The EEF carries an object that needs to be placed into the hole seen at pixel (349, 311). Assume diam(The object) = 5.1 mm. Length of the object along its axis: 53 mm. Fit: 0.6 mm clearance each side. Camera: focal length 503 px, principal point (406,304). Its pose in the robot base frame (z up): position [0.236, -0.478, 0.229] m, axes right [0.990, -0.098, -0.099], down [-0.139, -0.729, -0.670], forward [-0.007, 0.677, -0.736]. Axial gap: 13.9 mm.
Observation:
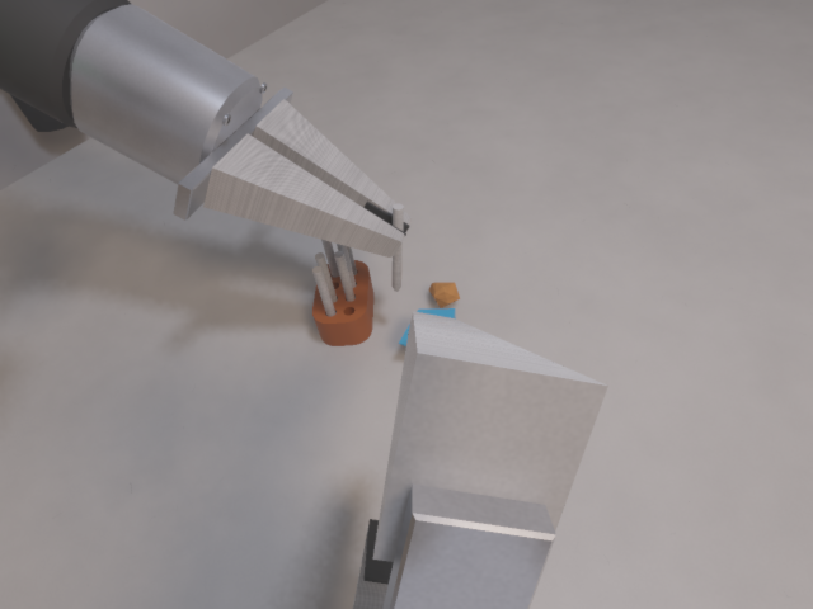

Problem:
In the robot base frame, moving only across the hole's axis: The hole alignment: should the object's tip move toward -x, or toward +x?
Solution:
-x

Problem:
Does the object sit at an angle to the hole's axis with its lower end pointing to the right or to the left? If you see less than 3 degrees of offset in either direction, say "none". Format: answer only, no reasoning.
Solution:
left

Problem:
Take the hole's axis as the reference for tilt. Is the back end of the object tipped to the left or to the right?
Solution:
right

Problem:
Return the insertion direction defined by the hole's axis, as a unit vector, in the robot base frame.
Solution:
[0.00, 0.00, -1.00]

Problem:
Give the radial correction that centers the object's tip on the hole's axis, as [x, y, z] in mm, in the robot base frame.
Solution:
[-28.5, 2.2, 0.0]

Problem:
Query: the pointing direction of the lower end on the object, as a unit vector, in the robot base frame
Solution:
[-0.13, -0.04, -0.99]

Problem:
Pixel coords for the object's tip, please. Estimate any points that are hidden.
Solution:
(396,289)

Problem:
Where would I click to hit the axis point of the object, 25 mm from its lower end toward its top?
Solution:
(397,253)

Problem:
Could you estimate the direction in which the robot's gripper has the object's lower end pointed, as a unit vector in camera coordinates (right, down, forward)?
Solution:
[-0.03, 0.71, 0.70]

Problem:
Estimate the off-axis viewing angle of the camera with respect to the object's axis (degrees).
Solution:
47

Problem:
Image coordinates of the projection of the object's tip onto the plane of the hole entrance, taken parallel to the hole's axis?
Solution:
(399,306)

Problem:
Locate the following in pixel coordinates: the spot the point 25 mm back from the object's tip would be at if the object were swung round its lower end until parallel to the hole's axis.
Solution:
(391,255)

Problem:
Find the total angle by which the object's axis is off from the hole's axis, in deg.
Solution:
8
